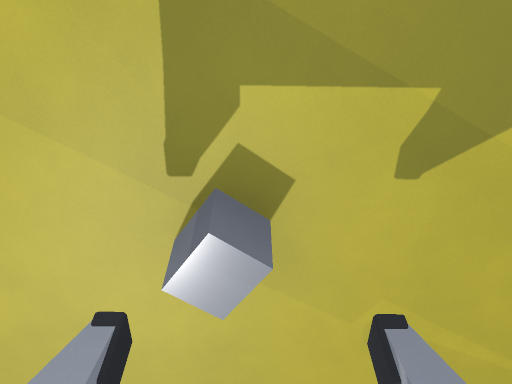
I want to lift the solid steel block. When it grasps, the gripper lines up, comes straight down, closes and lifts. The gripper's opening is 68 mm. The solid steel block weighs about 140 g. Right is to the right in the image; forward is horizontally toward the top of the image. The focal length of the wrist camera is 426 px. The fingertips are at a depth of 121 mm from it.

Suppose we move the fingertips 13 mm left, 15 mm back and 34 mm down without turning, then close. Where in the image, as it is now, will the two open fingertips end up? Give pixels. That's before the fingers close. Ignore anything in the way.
[124, 283] and [307, 285]

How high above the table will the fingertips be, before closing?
12 mm

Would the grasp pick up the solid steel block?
No

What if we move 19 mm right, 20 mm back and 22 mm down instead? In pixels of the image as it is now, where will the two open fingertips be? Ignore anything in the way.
[209, 318] and [401, 320]

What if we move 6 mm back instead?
[133, 342] and [366, 344]

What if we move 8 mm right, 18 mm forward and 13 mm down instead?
[158, 249] and [393, 251]

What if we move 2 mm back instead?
[131, 331] and [368, 333]

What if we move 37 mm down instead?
[156, 245] and [345, 247]

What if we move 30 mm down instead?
[152, 257] and [349, 259]
